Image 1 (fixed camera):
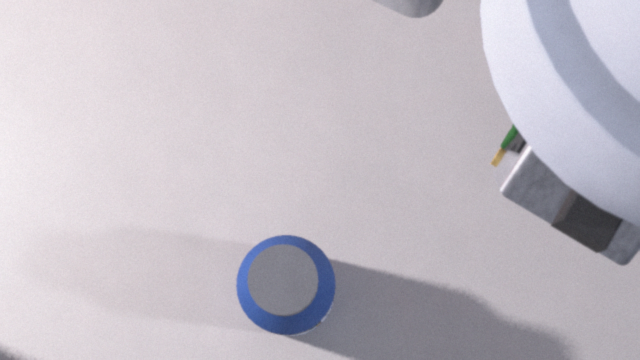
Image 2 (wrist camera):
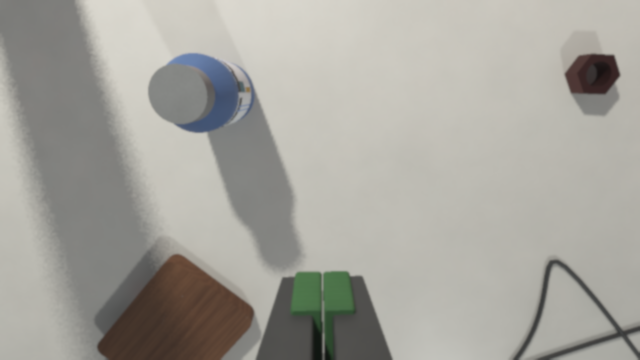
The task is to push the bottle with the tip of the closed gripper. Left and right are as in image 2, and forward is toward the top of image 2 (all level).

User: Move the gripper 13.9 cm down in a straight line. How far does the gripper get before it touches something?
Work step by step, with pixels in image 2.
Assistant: Path of the gripper's tip: (323, 319) to (320, 182)
Height above the table: 19.0 cm to 5.1 cm
Nothing is in the way.
Answer: All the way
